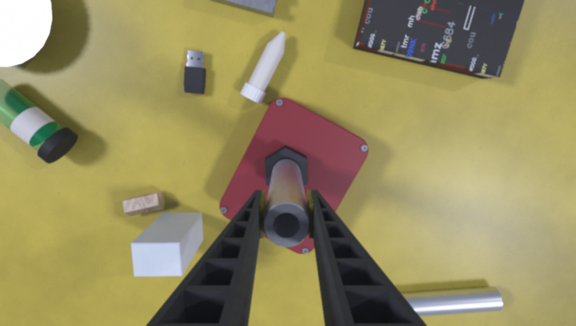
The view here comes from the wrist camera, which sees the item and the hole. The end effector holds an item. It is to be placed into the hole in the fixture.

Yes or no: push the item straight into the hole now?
Yes. It's lined up and straight, so slide it straight in.
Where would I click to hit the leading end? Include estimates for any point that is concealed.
(286, 172)
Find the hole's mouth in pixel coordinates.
(286, 171)
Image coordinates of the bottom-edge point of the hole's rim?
(286, 185)
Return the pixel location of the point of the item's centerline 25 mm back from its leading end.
(286, 180)
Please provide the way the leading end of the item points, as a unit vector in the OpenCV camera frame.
[0.00, -0.18, 0.98]
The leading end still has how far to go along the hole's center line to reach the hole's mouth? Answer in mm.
Hard to tell from nearly end-on: probably 0 to 6 mm. A look from the side would help.
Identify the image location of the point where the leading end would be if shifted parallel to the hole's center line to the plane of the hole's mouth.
(286, 172)
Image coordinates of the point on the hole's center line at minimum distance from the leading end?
(286, 172)
